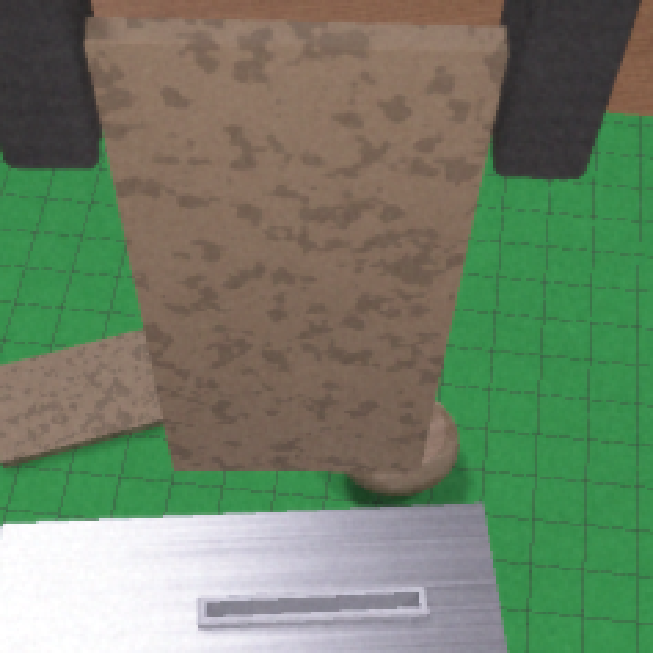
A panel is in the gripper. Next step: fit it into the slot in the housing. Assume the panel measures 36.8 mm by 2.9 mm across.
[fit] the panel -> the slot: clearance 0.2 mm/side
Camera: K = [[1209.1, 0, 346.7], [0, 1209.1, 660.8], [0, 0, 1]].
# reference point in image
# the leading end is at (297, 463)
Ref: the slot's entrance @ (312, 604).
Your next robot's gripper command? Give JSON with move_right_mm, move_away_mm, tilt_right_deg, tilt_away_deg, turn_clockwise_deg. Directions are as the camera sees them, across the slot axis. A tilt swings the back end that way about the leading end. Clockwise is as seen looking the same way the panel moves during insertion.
{"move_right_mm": 1.8, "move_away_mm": -1.4, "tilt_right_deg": -1, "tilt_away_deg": 14, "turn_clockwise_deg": -3}
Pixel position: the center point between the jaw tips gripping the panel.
(297, 123)
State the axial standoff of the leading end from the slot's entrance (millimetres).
34.7 mm
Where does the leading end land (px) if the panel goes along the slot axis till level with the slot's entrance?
(301, 598)
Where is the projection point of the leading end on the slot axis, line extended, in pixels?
(309, 470)
